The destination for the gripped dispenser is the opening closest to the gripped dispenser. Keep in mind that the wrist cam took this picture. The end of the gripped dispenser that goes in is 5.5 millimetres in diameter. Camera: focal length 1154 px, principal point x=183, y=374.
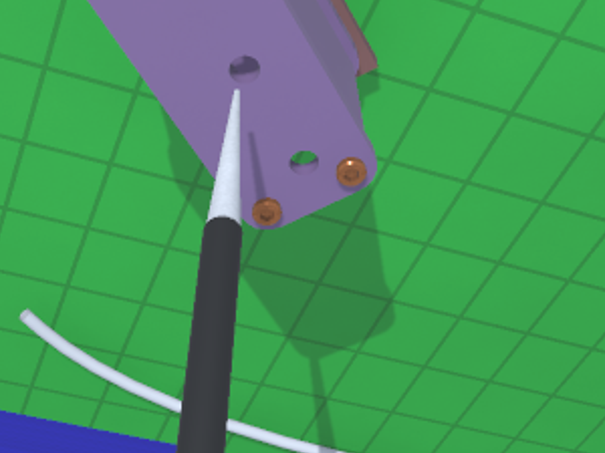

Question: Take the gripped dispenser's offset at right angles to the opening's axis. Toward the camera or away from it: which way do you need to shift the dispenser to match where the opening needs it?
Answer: Away

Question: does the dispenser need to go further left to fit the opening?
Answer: no

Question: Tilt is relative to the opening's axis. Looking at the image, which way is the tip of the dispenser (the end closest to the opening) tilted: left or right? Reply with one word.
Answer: right
